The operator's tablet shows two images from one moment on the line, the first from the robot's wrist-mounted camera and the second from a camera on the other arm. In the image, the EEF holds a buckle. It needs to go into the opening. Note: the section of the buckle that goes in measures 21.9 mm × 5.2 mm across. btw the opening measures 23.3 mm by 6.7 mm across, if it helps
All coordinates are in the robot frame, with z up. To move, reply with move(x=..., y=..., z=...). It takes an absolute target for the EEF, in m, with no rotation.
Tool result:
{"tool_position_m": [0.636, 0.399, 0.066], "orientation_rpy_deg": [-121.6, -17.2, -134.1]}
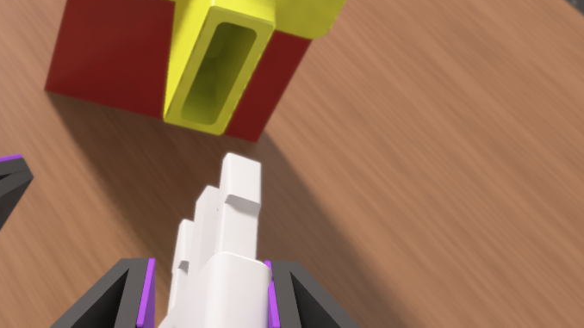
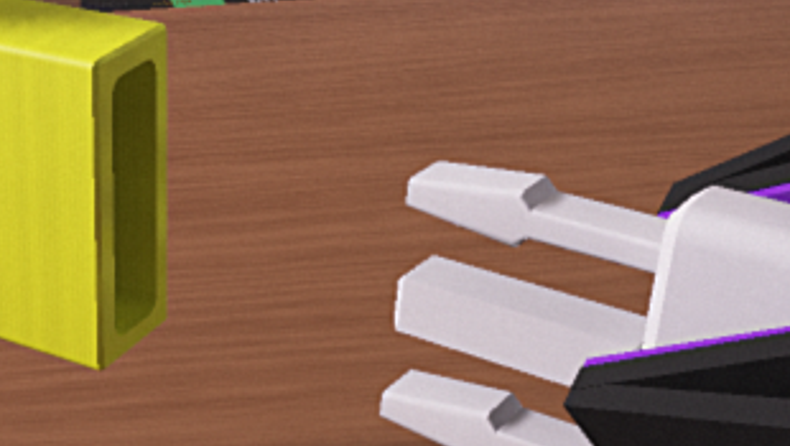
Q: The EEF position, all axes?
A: [0.636, 0.399, 0.066]
